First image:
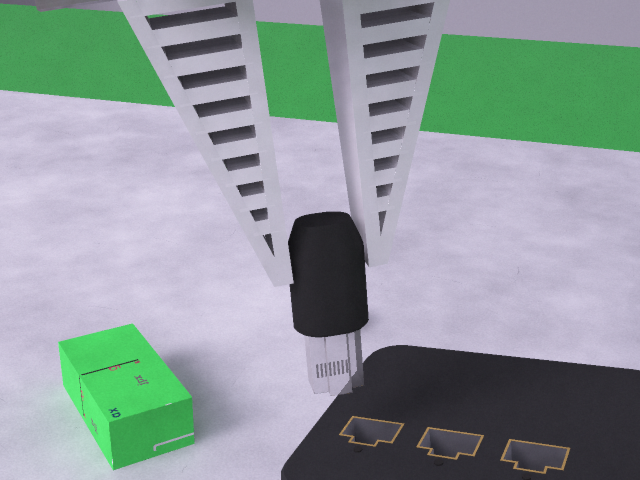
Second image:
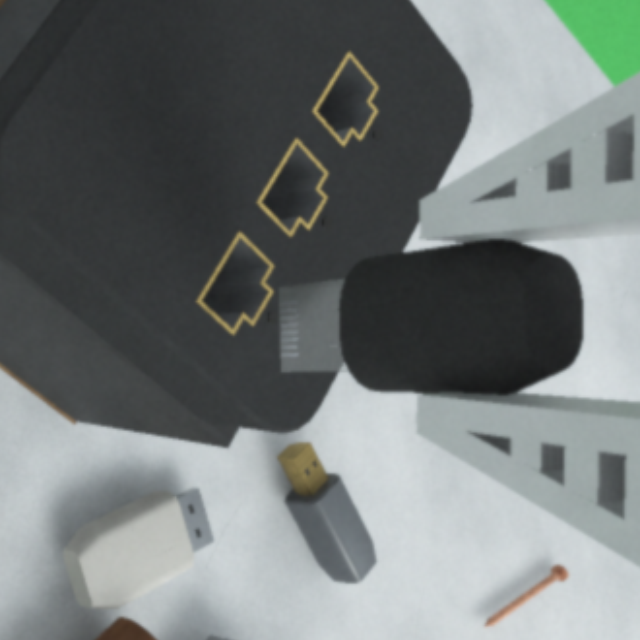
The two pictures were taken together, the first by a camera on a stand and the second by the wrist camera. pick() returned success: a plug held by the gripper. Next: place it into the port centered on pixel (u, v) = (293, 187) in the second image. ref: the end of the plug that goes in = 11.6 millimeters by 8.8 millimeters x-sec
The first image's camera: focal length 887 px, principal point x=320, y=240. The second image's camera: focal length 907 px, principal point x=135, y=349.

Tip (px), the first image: x=336, y=383
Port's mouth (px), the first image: x=450, y=441
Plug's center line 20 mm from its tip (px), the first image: x=329, y=303
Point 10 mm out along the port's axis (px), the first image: x=447, y=403
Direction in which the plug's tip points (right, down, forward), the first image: [0.08, 0.94, 0.33]
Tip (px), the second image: x=297, y=329
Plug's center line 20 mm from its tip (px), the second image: x=406, y=322
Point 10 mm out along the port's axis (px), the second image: x=338, y=178
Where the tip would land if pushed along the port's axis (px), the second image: x=236, y=330
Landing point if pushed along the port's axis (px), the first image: x=342, y=435
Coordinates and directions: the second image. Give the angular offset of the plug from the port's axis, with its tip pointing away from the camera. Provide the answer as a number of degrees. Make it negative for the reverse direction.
1
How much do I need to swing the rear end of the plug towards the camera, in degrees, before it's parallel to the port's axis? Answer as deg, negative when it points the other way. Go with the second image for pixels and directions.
-1
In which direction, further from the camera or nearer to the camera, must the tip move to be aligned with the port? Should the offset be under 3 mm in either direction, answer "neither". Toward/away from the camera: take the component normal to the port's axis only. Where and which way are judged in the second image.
Further
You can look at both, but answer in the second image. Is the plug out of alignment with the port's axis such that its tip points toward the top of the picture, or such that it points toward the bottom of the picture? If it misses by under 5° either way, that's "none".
none
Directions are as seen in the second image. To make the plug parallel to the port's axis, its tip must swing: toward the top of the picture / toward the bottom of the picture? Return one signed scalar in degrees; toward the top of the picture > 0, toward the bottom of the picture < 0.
2
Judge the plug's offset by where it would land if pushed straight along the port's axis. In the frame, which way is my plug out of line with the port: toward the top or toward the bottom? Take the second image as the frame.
bottom
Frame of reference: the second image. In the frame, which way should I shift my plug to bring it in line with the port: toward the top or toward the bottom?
top
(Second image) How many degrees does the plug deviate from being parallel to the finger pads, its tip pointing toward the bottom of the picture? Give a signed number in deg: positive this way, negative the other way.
3
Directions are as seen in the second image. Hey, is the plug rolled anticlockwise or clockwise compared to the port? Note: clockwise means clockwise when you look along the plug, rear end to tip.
Anticlockwise
